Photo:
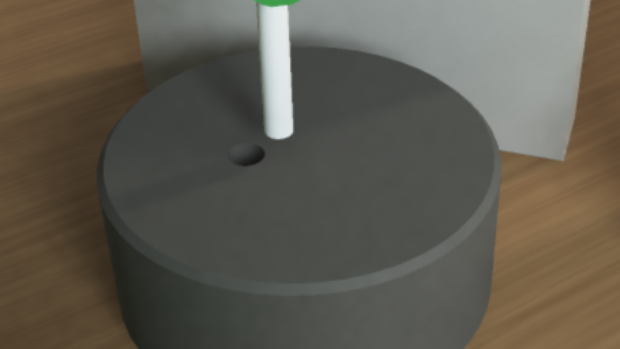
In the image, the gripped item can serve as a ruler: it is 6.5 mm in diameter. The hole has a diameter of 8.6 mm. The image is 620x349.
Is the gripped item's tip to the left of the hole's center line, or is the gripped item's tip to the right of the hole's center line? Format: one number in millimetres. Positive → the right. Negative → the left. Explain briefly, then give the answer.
Tip at [278, 130], hole at [246, 154]
Gap along the axis ≈ 6.1 mm
Pushed straight in, it lands at [280, 151]
Its miss has a component of 34.0 px to the right
Scale that way ≈ 4.37 px/mm
Offset = 34.0 / 4.37 = 7.8 mm
Answer: 7.8
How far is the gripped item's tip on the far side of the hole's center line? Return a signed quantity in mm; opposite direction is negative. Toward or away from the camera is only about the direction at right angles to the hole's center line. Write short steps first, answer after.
Tip at [278, 130], hole at [246, 154]
Gap along the axis ≈ 6.1 mm
Pushed straight in, it lands at [280, 151]
Its miss has a component of 0.9 px further from the camera
Scale that way ≈ 2.62 px/mm
Offset = 0.9 / 2.62 = 0.3 mm
Answer: 0.3
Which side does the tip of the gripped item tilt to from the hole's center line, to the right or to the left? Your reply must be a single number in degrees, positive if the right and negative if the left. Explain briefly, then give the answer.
Tip at [278, 130]
30 mm back along its center line: [272, 16]
If it were straight, that would be at [271, 16]
The difference has a component of 0.9 px to the right
At about 4.75 px/mm, that's 0.9 / 4.75 = 0.2 mm
Its upper end leans asin(0.2 / 30) = 0° that way
Answer: 0
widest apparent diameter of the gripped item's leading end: 29 px
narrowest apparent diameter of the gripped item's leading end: 17 px
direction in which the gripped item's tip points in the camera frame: [-0.05, 0.76, 0.65]
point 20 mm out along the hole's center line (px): [240, 82]
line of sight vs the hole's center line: 53°
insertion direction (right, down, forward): [-0.05, 0.76, 0.65]
